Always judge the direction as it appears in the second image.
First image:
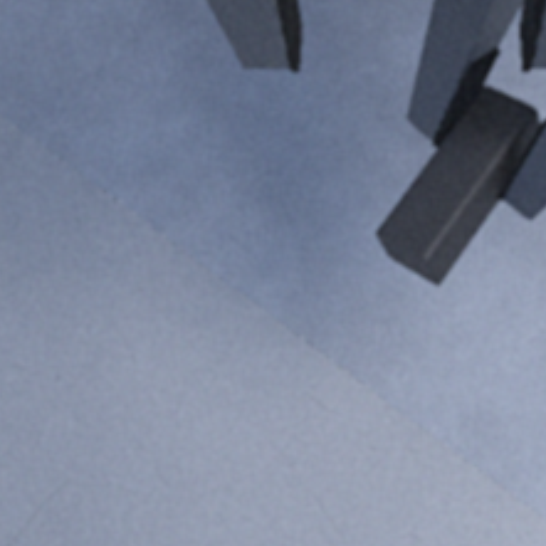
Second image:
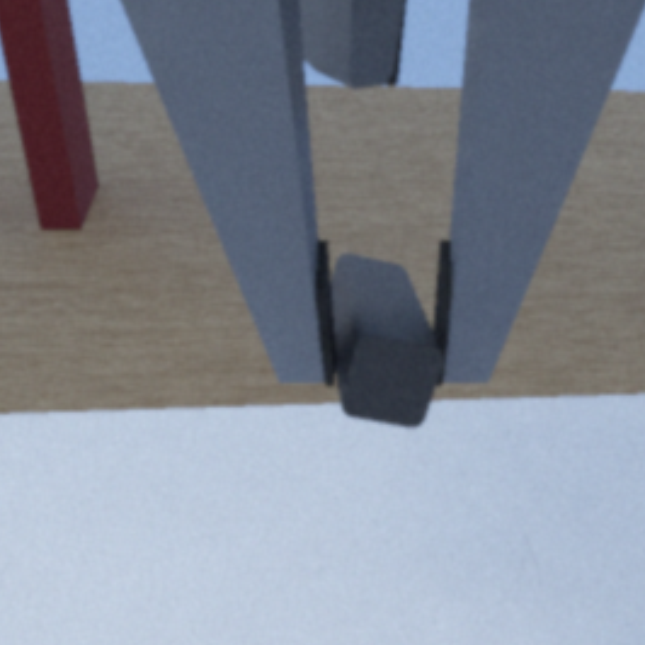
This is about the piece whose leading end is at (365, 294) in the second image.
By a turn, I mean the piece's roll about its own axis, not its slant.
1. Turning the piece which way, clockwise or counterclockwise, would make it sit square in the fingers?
counterclockwise
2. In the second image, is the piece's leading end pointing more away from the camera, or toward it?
away
